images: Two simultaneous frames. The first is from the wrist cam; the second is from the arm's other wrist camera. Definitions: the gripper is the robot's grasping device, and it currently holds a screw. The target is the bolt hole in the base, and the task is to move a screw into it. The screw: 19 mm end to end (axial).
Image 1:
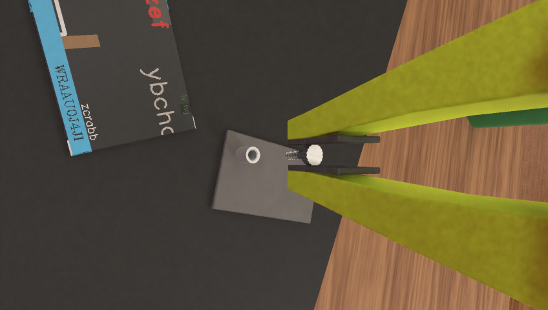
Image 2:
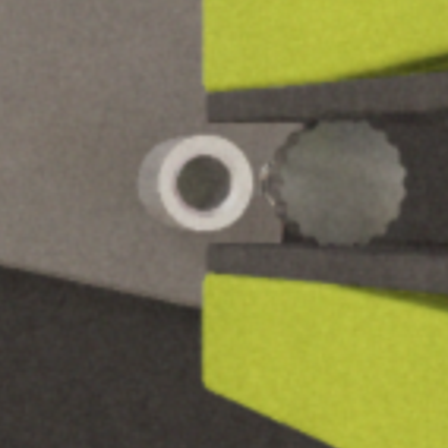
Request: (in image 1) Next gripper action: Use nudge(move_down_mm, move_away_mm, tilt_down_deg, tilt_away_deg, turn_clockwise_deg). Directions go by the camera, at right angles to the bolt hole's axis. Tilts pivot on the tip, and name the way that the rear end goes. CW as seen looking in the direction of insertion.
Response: nudge(0.0, -0.3, 0, 0, 0)
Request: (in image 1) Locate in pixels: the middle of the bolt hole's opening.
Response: [253, 155]
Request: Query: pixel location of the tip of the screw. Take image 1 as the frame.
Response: [288, 154]
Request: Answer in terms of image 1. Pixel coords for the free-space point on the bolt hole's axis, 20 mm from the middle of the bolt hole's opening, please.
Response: [274, 154]
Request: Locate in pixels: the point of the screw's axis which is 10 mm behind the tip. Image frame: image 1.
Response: [301, 154]
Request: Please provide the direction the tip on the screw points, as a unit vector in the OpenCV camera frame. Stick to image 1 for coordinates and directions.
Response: [-0.58, 0.00, 0.81]
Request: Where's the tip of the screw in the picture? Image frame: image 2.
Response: [281, 182]
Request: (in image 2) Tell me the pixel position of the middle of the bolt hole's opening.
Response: [205, 182]
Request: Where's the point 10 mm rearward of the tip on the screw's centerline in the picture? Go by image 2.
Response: [312, 183]
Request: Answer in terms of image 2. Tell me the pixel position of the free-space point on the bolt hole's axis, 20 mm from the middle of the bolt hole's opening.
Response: [254, 183]
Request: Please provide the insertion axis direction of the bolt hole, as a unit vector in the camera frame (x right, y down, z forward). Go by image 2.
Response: [-0.17, 0.00, 0.99]
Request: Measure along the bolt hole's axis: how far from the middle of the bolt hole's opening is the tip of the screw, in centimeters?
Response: 3.09 cm
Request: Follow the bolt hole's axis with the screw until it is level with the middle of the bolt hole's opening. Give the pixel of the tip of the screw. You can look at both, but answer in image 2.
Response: [202, 182]
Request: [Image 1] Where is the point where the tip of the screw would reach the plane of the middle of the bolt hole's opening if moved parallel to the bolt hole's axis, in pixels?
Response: [253, 155]
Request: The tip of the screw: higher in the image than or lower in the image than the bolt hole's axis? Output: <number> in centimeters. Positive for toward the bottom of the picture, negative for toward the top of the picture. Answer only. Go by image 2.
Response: 0.00
